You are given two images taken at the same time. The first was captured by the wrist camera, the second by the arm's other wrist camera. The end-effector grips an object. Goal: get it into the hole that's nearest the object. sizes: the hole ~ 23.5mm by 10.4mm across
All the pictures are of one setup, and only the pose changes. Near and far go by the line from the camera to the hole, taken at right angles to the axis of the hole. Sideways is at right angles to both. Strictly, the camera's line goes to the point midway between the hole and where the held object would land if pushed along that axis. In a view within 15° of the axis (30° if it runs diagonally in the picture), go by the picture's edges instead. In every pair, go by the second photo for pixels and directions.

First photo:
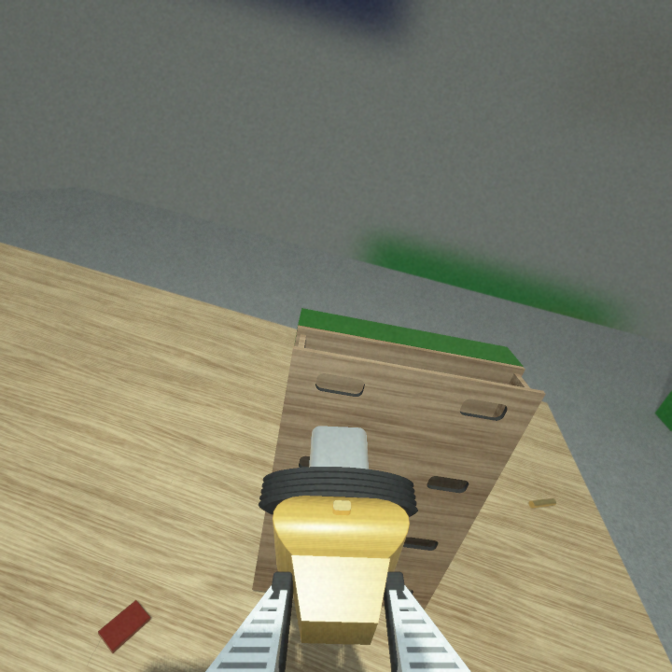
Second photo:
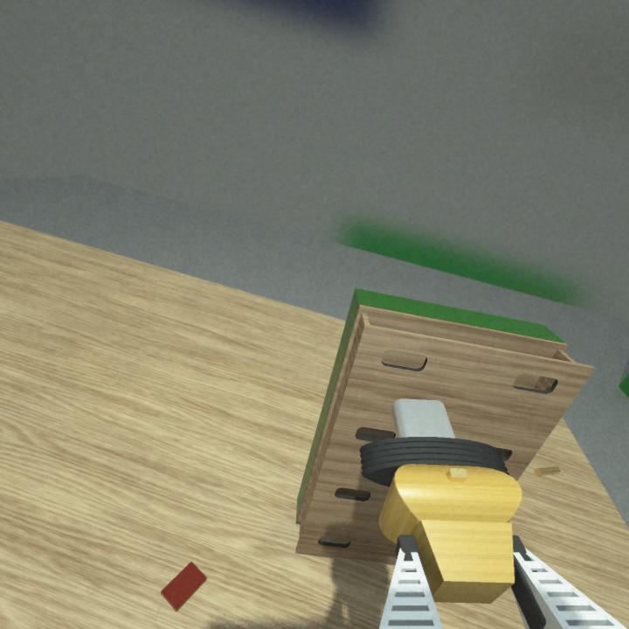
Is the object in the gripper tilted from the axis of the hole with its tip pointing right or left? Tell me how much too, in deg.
4 deg right
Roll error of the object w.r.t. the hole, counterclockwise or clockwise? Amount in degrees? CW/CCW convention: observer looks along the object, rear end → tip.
8 deg counterclockwise
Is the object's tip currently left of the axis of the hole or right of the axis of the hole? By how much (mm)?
2 mm left
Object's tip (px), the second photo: [417, 406]
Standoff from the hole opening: 31 mm

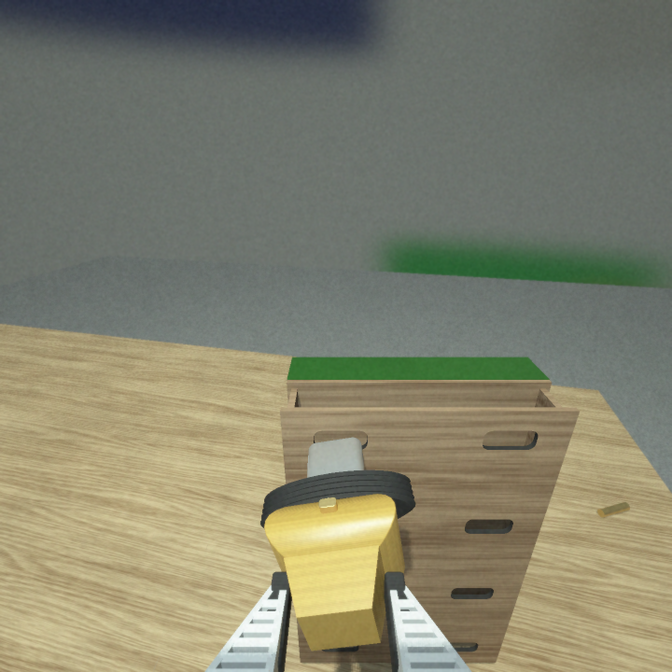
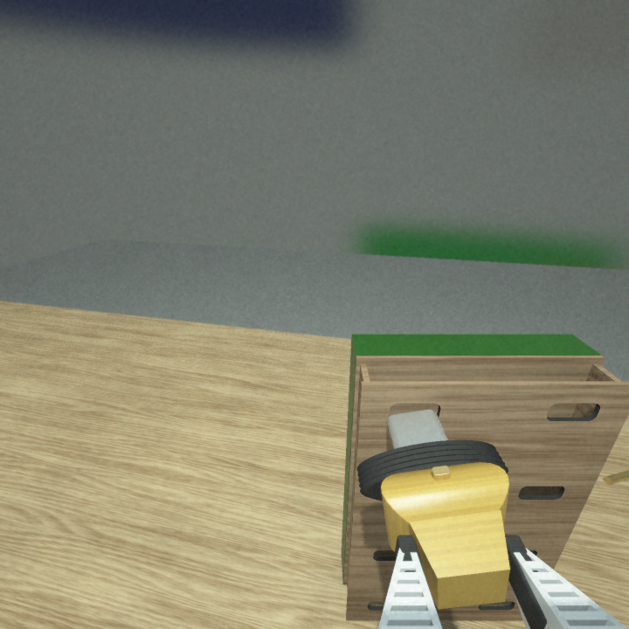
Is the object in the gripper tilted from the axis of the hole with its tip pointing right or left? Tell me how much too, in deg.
0 deg
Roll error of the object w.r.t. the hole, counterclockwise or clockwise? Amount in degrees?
10 deg counterclockwise
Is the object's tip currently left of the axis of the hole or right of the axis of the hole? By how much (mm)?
3 mm left
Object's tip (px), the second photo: [410, 419]
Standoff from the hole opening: 3 mm

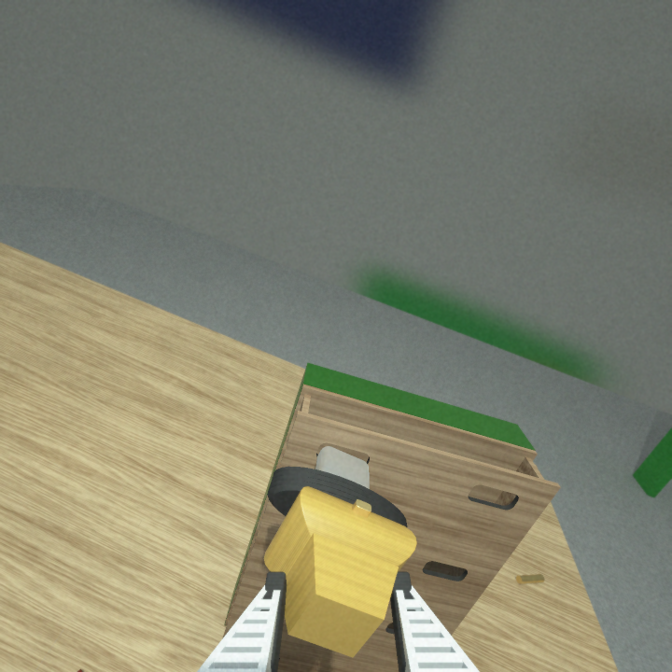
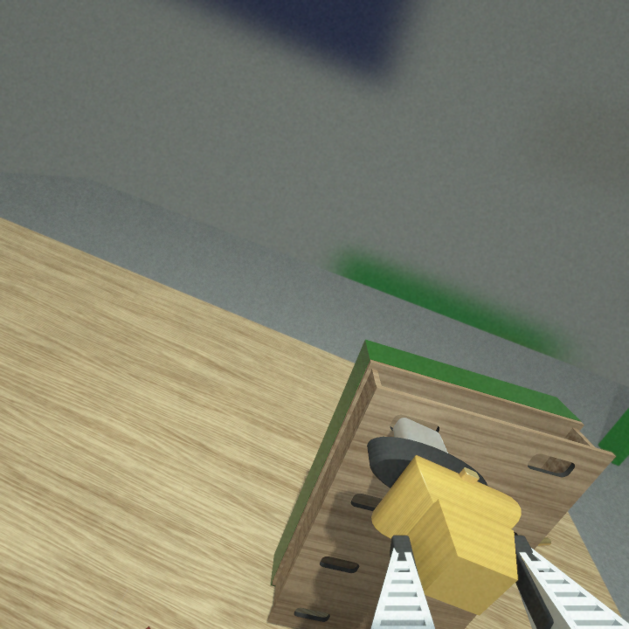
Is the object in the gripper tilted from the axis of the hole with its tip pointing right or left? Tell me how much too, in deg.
0 deg
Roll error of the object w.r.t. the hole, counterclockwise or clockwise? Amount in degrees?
8 deg clockwise
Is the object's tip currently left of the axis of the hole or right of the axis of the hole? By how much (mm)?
0 mm
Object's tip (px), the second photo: [416, 431]
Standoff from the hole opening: 3 mm

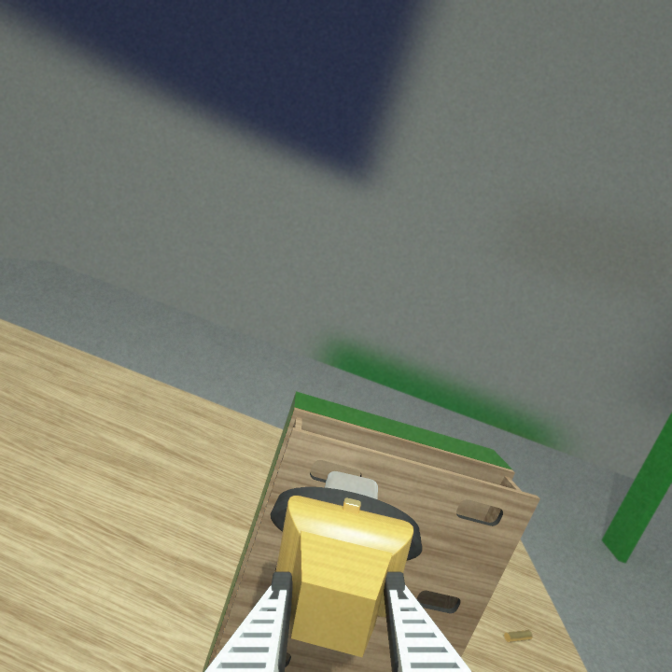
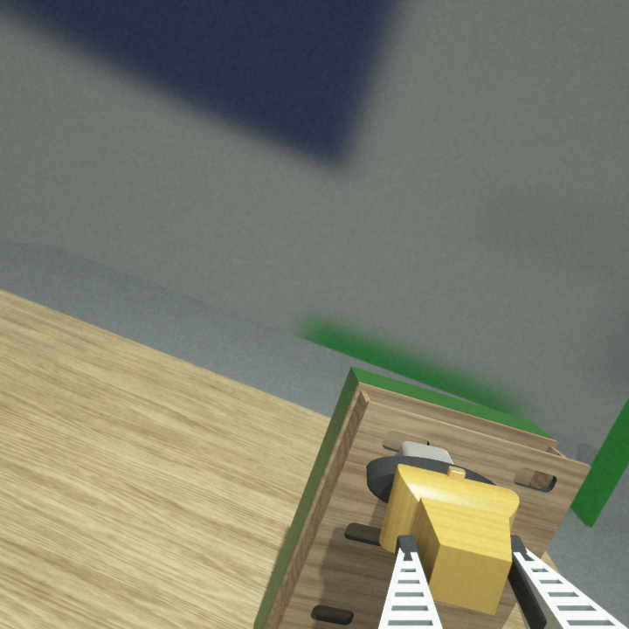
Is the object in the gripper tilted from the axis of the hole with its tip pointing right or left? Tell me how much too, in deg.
7 deg right
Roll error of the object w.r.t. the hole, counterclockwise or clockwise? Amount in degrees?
8 deg counterclockwise
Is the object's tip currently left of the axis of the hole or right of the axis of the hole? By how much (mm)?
5 mm right
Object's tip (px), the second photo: [423, 453]
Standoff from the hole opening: 5 mm

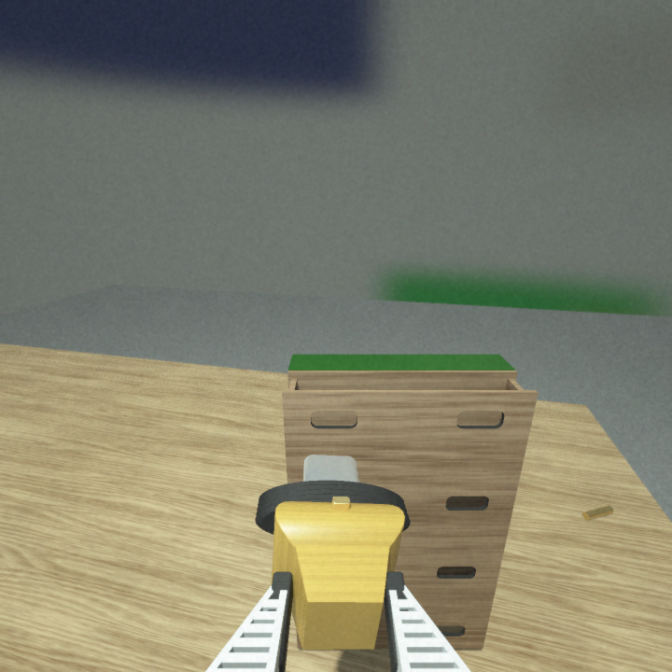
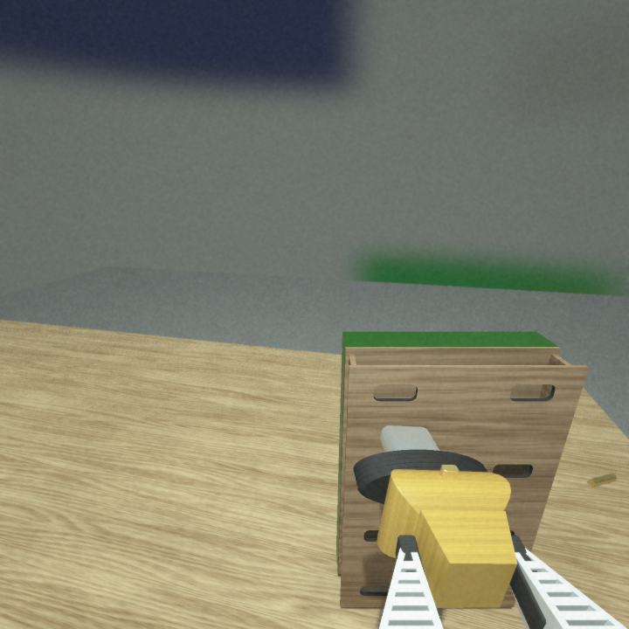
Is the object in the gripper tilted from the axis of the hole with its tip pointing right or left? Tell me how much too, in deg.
4 deg left
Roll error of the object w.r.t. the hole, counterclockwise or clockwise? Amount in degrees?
6 deg clockwise
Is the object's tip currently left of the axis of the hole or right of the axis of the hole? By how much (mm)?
3 mm left
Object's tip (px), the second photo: [403, 434]
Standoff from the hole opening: 28 mm
